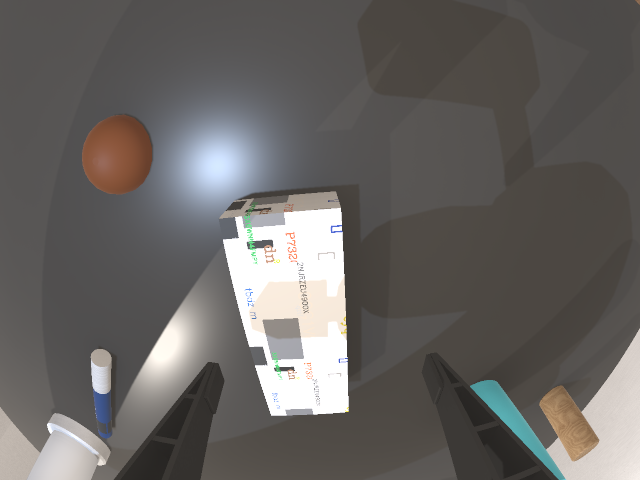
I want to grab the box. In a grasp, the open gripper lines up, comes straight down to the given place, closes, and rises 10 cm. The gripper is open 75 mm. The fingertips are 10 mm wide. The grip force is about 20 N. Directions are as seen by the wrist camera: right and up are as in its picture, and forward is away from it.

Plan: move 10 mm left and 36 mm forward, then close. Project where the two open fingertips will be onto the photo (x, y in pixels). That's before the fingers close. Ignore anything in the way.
(225, 340) and (379, 336)

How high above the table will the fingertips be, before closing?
22 mm

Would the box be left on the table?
No
